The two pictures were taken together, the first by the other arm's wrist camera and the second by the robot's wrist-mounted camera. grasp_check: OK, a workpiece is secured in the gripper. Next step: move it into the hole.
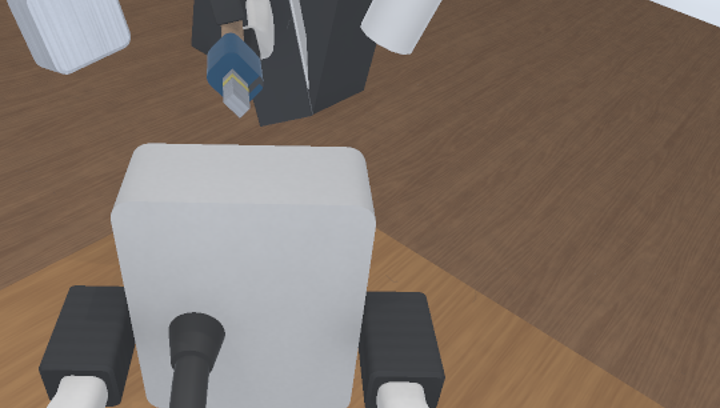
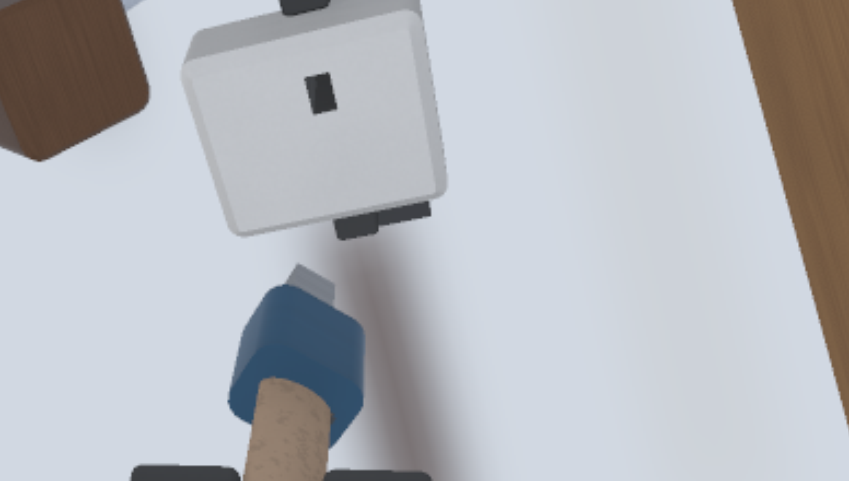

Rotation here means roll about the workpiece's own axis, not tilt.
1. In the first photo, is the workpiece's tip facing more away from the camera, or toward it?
Toward
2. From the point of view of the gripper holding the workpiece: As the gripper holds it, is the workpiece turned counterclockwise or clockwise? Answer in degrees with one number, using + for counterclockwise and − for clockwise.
-30
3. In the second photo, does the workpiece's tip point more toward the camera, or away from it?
Away
